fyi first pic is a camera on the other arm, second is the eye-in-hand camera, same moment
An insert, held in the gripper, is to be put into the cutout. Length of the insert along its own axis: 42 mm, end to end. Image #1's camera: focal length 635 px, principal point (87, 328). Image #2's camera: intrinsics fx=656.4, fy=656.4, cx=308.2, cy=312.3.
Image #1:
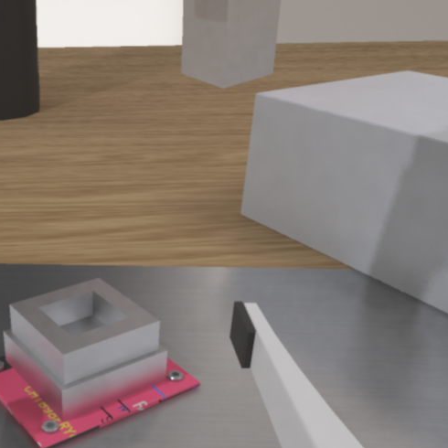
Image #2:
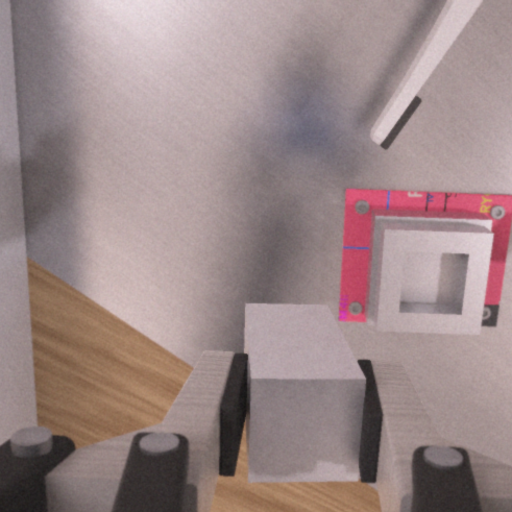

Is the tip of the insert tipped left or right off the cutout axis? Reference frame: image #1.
right

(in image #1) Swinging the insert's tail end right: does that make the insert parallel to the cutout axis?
yes

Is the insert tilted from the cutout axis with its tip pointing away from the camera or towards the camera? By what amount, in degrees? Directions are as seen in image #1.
away, 7 degrees

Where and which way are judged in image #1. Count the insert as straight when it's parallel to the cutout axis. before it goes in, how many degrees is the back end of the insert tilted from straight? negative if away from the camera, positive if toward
+7°

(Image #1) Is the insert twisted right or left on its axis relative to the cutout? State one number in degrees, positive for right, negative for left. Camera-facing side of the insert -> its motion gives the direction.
-1

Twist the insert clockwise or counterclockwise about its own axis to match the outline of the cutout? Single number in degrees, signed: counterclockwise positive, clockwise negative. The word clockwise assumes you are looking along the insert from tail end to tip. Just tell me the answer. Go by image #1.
1

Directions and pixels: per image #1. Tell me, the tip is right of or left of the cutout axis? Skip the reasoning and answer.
right

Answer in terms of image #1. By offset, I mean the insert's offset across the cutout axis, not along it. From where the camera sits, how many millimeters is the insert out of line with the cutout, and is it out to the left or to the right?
37 mm, to the right

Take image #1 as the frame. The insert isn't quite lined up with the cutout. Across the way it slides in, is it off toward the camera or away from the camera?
away

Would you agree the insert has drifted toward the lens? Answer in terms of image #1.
No
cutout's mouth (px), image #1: (82, 312)
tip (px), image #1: (226, 73)
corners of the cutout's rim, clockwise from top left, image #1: (38, 307), (92, 290), (128, 317), (71, 336)
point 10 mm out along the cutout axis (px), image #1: (82, 282)
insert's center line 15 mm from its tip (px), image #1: (230, 13)
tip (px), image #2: (285, 343)
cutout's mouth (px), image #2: (433, 283)
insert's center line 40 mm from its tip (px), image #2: (305, 426)
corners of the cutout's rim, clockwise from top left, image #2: (404, 251), (469, 253), (461, 314), (398, 312)
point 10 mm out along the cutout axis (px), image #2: (439, 293)
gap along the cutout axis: 64 mm
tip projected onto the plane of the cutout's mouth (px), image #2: (292, 262)
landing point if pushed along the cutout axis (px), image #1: (205, 281)
